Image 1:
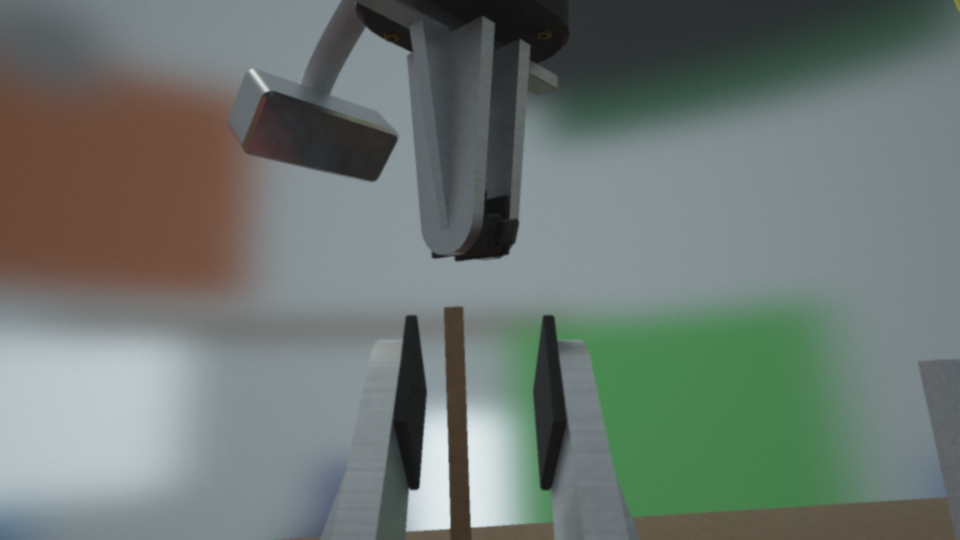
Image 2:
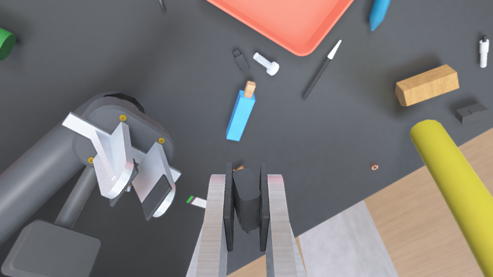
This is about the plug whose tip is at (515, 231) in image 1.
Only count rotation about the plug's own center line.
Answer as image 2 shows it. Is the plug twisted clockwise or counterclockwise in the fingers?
counterclockwise
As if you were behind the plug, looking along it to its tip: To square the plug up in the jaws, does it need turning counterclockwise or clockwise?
clockwise
